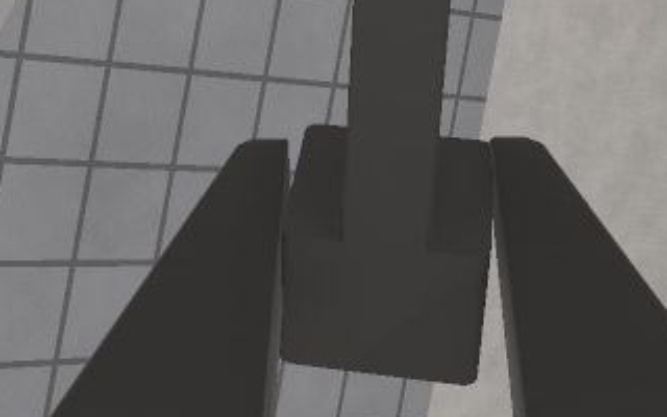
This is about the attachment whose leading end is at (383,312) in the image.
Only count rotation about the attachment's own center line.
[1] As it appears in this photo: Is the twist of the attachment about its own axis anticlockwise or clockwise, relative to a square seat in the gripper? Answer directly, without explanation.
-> Clockwise

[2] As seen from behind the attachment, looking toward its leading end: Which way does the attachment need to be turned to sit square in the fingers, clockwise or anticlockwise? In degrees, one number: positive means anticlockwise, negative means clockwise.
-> 5

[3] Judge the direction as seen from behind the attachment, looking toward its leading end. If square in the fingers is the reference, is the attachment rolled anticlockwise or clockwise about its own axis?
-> Clockwise

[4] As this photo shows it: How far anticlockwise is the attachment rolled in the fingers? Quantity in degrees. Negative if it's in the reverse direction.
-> -5
